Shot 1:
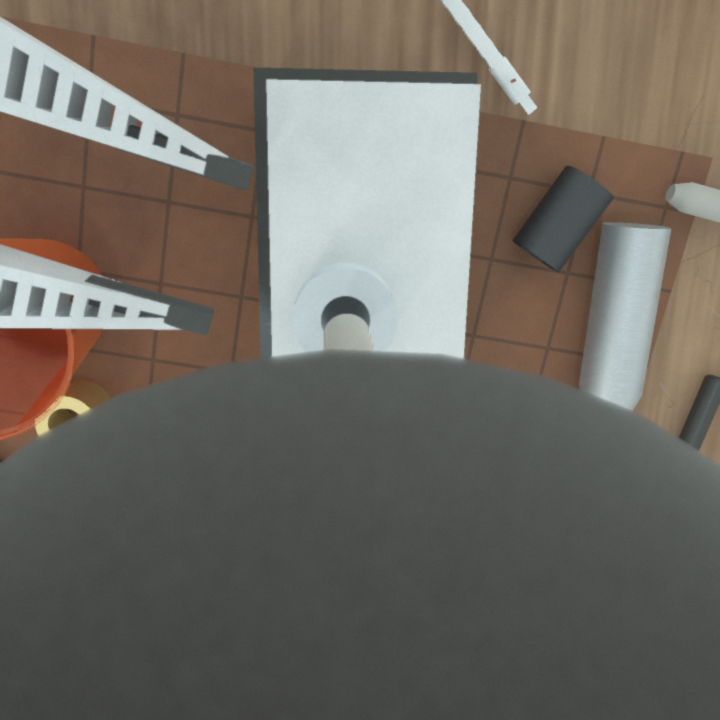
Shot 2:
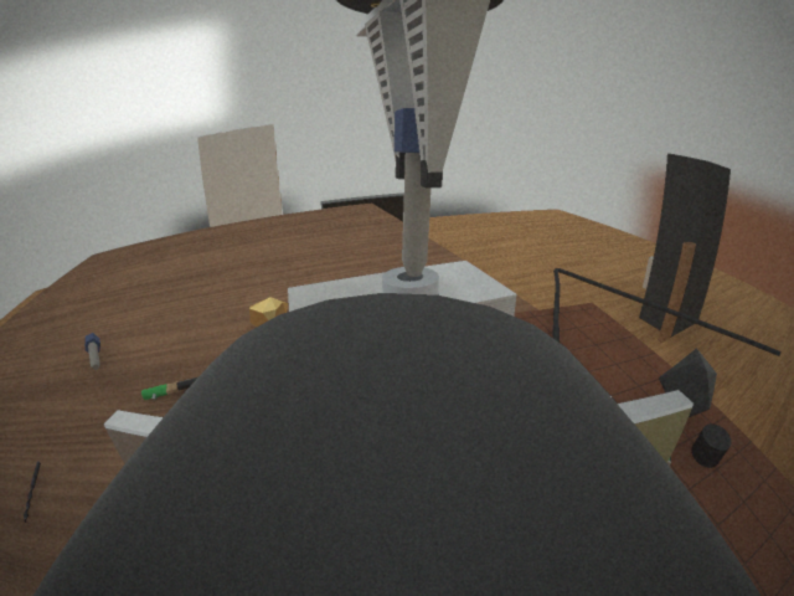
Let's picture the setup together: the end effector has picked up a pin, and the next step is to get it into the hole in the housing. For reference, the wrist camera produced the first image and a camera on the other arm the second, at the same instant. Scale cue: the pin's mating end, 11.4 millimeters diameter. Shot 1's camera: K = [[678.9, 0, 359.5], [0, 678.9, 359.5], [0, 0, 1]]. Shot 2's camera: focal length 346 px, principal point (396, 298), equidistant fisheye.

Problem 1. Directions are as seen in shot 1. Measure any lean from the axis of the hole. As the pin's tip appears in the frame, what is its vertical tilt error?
Tip tilted up
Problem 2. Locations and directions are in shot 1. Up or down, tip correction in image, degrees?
Down 4°
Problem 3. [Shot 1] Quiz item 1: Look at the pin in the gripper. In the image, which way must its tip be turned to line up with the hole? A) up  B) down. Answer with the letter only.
B
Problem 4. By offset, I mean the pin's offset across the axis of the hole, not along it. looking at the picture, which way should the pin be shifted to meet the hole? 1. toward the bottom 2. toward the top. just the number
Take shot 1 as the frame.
2
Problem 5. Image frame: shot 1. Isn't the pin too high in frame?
No
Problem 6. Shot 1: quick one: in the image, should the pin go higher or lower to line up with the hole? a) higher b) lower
a
